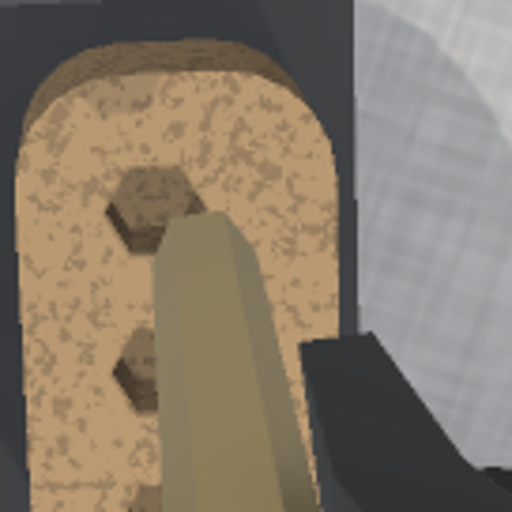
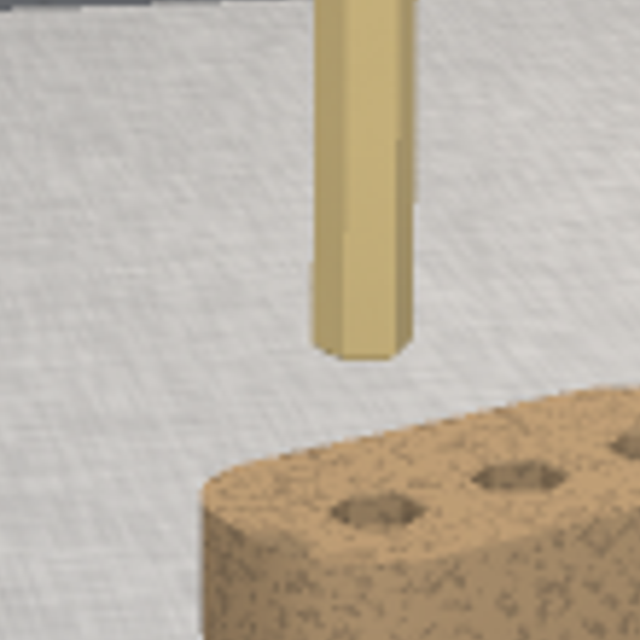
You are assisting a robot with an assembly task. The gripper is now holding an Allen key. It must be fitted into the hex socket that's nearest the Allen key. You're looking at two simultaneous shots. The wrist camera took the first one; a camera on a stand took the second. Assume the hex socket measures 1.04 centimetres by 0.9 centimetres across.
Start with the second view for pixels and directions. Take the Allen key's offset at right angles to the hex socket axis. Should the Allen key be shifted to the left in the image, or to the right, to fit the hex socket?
It should be shifted to the right.

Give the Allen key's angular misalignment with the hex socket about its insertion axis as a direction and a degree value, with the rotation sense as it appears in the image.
anticlockwise 6.3 deg

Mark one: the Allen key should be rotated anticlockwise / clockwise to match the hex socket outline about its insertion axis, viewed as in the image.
clockwise

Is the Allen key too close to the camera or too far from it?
Too far

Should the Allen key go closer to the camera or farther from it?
Closer

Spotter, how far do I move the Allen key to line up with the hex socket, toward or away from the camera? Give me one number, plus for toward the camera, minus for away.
+3.8 mm
